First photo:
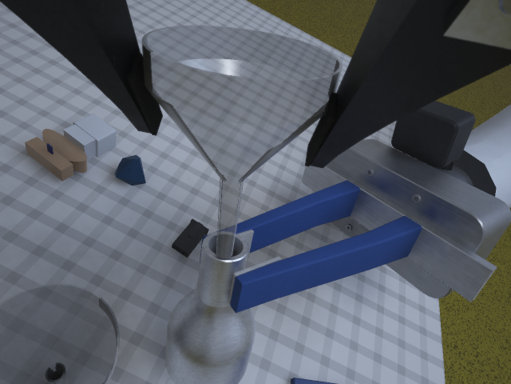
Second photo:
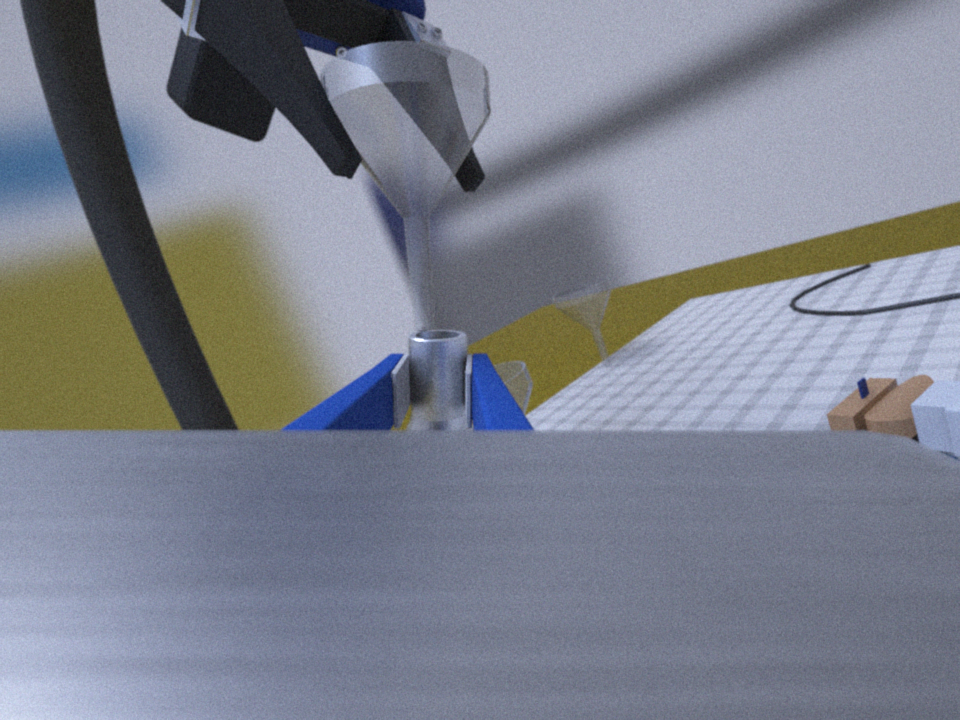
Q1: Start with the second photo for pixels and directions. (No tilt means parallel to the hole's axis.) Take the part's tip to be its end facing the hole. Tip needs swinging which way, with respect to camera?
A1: Away from the camera.

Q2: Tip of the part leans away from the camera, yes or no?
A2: No

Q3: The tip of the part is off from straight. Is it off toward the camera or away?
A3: toward

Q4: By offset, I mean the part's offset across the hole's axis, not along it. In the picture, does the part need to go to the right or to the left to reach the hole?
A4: It needs to go to the right.

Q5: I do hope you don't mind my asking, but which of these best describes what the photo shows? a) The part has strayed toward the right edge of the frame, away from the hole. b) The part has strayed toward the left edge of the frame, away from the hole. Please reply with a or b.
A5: b

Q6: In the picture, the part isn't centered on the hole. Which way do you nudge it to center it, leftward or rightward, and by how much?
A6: Rightward, 4.3 mm

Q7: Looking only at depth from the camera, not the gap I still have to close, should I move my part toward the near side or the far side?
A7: Toward the near side.

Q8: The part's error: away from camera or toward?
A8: Away from the camera.

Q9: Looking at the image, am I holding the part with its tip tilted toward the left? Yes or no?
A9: No
